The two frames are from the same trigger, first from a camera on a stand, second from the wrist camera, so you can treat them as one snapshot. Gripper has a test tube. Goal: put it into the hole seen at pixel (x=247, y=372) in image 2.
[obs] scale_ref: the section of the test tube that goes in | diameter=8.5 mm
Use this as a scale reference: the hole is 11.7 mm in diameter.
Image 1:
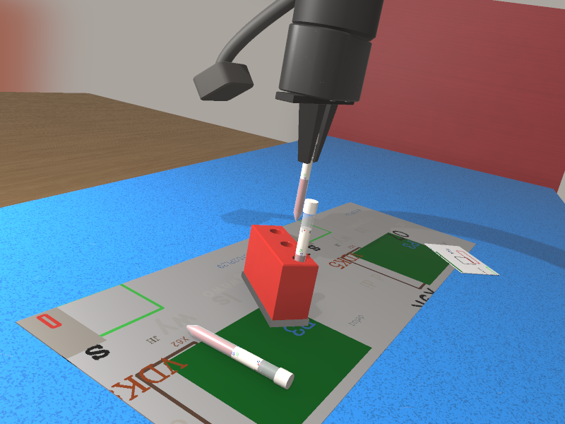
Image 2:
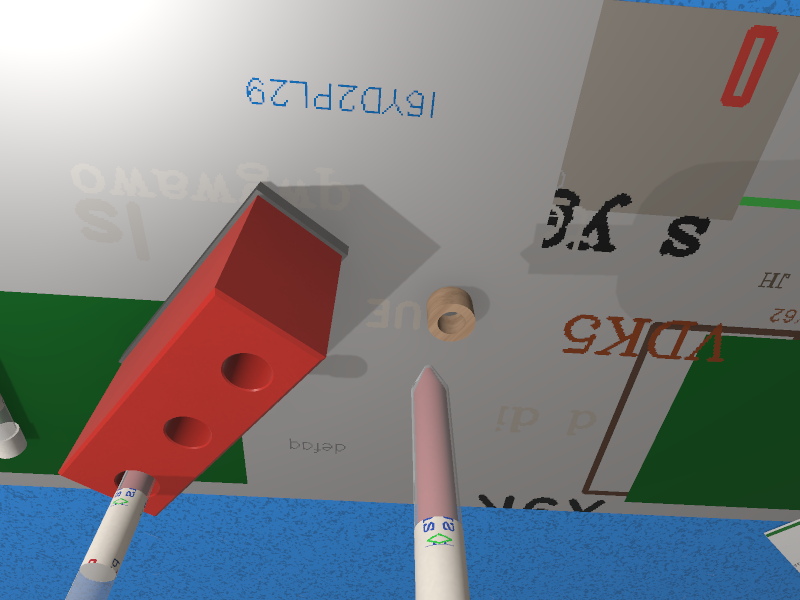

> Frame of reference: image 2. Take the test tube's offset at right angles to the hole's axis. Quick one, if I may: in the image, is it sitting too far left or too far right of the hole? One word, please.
right

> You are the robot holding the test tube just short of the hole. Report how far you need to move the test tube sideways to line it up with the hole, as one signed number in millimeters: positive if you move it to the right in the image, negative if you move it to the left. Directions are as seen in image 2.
-42 mm

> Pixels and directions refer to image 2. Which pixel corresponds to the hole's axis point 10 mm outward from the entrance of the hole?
[237, 403]

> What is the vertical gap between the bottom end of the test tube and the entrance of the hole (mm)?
0 mm

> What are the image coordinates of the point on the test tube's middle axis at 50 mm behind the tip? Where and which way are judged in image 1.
[306, 171]

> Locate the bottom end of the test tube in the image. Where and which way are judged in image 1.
[296, 220]

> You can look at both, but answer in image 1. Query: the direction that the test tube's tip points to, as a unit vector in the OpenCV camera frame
[-0.18, 0.94, 0.28]

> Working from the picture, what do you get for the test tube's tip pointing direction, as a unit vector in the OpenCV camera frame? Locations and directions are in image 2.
[0.00, -0.58, 0.82]

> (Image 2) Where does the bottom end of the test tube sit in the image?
[428, 368]

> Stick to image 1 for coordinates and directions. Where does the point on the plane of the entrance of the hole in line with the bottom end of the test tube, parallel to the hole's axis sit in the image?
[296, 220]

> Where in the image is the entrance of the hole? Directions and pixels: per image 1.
[276, 231]

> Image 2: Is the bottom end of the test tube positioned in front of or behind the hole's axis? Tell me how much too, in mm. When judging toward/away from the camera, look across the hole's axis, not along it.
In front, 8 mm

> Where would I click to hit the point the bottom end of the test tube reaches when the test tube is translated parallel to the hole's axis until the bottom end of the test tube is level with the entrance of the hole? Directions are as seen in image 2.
[428, 367]

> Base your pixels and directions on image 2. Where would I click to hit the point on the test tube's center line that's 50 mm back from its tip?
[441, 571]

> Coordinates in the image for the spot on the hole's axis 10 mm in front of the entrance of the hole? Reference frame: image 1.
[278, 220]

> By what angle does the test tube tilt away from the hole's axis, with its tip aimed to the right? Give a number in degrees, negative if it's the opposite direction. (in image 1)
0
